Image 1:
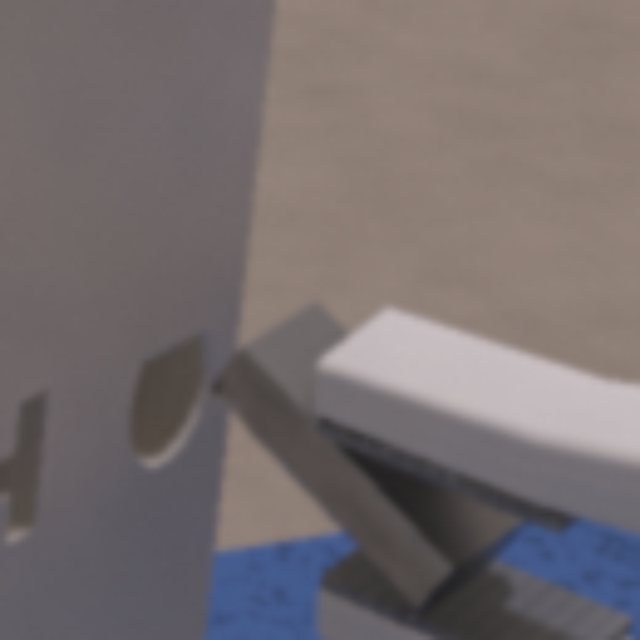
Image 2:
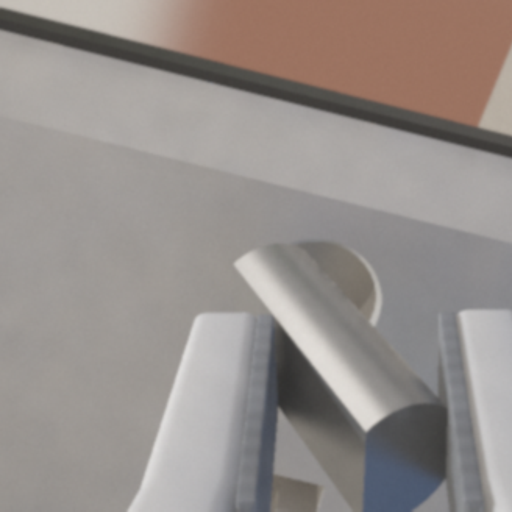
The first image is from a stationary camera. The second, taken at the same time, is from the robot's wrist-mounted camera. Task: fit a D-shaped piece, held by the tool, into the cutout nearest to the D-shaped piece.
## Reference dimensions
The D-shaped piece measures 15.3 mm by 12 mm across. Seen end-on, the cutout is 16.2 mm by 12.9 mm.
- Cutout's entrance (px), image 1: (171, 390)
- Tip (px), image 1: (264, 345)
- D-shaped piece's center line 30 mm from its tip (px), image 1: (455, 546)
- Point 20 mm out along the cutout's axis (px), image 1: (333, 440)
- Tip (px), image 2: (265, 296)
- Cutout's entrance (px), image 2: (316, 298)
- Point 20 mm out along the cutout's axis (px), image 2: (309, 374)
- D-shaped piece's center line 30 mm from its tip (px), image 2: (386, 447)
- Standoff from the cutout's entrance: 9 mm
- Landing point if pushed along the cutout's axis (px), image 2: (271, 265)
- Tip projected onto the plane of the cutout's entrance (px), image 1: (191, 323)
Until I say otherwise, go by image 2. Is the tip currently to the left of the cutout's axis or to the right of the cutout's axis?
Left
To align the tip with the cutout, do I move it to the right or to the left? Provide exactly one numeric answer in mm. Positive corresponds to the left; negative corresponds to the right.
-7
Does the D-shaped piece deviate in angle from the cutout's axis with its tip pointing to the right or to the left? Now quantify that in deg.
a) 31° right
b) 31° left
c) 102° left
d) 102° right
b
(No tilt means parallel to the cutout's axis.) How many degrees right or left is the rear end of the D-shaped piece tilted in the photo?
31° right.
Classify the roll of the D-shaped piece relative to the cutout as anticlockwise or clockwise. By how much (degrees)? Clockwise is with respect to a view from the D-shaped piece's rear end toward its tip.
Anticlockwise, 15°
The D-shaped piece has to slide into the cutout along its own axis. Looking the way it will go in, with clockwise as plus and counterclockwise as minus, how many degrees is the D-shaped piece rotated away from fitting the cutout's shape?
-15°
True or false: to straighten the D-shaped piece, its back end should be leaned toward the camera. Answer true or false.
true
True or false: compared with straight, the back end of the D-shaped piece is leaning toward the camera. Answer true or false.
false
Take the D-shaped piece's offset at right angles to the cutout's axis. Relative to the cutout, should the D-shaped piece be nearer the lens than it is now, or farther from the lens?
Farther
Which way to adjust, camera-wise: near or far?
Far.
